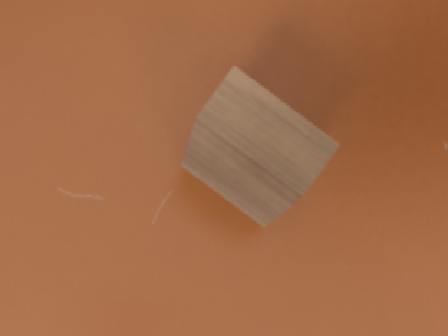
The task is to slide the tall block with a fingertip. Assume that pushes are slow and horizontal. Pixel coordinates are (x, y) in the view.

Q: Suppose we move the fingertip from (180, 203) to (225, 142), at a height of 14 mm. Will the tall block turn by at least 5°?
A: Yes
